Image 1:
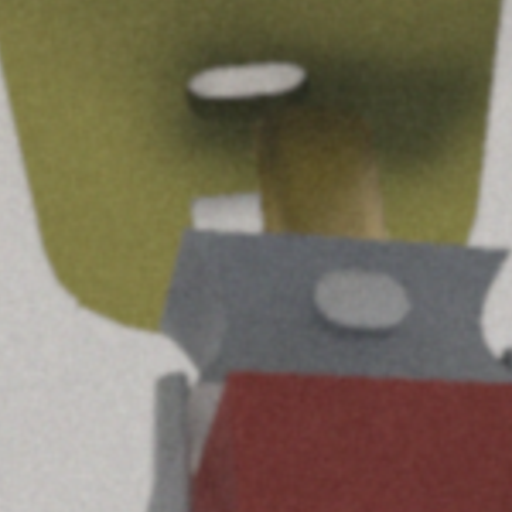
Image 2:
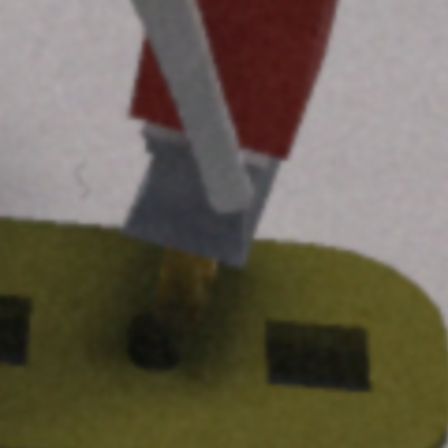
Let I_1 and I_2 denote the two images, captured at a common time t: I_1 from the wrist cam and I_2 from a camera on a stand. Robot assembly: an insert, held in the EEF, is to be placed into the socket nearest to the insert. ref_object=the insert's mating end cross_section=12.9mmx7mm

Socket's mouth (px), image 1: (248, 93)
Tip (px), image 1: (311, 128)
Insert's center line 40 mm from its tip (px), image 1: (351, 454)
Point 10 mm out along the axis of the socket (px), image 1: (256, 161)
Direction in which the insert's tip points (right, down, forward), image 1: [-0.06, -0.82, 0.57]
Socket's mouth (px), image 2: (154, 341)
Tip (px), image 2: (181, 301)
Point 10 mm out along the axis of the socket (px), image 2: (161, 286)
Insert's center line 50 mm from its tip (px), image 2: (243, 15)
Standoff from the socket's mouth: 2.5 mm
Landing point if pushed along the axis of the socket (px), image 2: (179, 315)
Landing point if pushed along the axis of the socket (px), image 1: (309, 112)

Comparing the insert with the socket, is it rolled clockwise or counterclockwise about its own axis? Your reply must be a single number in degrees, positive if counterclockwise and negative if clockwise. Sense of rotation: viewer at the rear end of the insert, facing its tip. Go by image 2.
-13.0

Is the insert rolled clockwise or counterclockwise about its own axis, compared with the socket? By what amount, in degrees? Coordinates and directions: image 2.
Clockwise, 13.0°

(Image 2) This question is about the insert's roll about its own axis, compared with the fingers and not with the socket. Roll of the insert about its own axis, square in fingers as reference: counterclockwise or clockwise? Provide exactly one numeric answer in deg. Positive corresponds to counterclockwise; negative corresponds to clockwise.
-13.0

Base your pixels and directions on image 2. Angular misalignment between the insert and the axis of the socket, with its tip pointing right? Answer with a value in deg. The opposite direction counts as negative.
-3.8

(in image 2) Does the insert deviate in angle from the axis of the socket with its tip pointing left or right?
Left

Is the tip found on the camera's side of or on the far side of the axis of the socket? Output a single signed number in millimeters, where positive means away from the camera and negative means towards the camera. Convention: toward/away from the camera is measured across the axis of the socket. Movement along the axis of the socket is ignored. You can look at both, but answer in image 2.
+6.7

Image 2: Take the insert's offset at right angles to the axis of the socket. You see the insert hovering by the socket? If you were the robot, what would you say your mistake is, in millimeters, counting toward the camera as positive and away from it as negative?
-6.7 mm

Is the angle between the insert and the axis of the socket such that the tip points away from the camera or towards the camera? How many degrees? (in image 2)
Away, 0.8°
